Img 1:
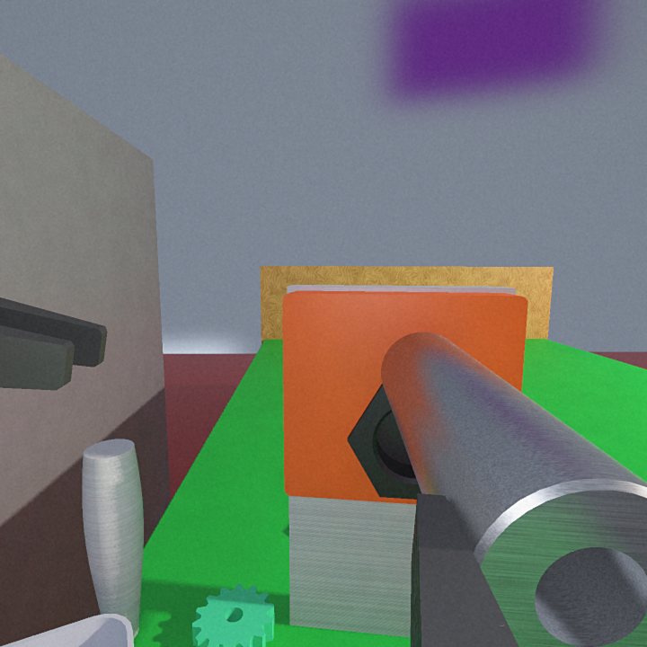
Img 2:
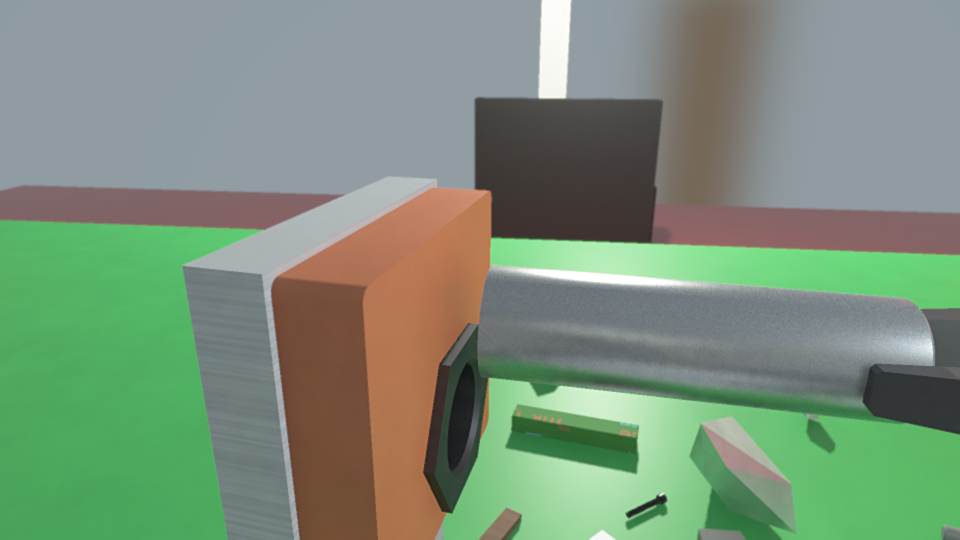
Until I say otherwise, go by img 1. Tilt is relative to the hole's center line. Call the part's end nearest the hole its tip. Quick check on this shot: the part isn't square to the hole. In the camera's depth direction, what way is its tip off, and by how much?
Toward the camera, 2°
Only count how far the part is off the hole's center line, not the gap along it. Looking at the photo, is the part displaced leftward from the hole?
No
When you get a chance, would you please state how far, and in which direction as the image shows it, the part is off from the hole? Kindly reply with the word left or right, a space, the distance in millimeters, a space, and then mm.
right 14.2 mm
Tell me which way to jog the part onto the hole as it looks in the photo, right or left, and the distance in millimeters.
Left, 14.2 millimeters
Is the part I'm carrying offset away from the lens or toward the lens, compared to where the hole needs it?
It's offset toward the lens.
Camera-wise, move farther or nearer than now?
Farther
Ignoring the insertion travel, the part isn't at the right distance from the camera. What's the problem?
It's too close to the camera.
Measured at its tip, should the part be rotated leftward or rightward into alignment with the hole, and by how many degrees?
Rightward, 4°
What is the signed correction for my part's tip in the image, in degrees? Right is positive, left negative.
4°
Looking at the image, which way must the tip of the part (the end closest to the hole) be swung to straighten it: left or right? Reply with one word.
right
